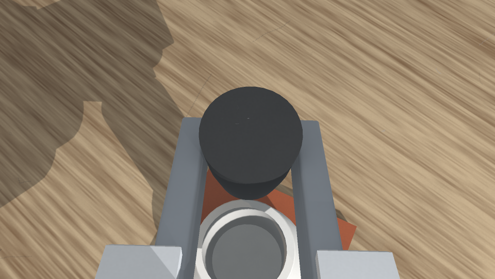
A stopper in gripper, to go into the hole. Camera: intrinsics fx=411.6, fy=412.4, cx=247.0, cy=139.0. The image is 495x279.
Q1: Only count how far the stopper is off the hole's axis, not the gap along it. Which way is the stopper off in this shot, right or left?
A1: It's off to the right.

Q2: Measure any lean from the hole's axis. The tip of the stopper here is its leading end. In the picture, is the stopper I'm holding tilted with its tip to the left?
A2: Yes

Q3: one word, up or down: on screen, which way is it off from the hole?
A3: up
